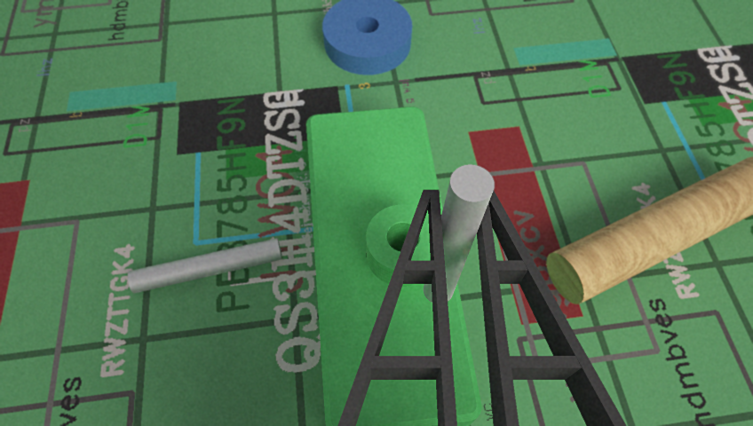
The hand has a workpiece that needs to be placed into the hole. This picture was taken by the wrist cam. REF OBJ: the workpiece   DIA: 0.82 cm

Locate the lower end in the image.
(438, 289)
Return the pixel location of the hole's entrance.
(403, 236)
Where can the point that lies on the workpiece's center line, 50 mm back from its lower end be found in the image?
(468, 194)
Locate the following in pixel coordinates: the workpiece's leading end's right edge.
(453, 292)
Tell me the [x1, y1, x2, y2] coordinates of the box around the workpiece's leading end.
[423, 276, 453, 304]
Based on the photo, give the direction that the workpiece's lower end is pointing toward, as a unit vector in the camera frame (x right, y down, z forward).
[-0.02, 0.49, 0.87]
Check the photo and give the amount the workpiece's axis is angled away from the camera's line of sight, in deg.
22.7°
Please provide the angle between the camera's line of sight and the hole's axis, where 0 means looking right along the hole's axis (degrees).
27.1°
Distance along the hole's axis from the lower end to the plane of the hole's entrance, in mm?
8.6 mm
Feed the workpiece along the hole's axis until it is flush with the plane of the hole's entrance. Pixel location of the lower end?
(435, 301)
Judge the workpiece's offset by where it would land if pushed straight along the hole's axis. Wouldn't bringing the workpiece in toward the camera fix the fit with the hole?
No
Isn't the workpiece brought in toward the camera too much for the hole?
Yes
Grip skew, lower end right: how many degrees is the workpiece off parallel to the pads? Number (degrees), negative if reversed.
-1.1
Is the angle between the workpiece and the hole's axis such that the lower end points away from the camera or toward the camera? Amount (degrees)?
toward, 0.2°
